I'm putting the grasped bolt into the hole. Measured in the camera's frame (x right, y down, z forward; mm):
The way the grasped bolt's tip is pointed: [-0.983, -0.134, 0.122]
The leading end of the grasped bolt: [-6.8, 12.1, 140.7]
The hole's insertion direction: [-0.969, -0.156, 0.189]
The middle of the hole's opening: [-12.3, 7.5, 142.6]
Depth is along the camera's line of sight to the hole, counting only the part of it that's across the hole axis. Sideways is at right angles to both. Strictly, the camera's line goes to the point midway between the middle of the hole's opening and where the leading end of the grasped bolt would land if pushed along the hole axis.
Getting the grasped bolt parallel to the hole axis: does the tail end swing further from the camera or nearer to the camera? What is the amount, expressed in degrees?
nearer, 4°

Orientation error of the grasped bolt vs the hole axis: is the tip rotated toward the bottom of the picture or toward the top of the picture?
down

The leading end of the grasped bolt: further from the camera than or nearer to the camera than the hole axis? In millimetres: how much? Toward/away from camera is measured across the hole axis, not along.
0 mm

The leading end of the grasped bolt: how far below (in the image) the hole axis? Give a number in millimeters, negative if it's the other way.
4
